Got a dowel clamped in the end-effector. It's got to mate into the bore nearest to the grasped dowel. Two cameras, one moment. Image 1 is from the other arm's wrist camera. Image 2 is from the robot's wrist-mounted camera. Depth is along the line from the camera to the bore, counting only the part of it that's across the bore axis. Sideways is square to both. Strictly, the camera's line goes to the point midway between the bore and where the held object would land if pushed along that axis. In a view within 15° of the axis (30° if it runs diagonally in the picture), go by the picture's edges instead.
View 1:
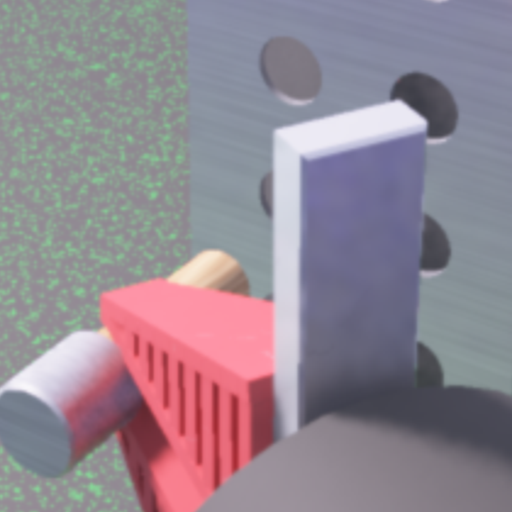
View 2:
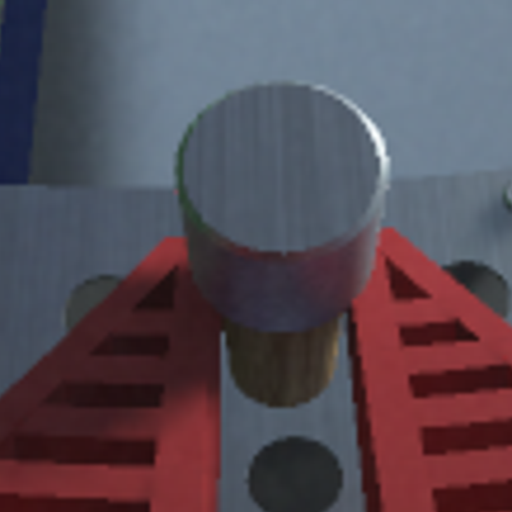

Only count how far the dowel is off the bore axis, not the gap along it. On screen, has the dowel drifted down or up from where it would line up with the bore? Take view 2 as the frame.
Down
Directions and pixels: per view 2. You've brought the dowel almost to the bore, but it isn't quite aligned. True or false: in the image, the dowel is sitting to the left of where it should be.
True
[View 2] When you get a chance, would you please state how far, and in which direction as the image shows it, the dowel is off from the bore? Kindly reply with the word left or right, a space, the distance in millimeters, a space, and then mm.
left 1.0 mm
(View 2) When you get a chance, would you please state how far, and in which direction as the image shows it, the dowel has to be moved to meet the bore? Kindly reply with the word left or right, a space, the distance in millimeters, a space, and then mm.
right 1.0 mm
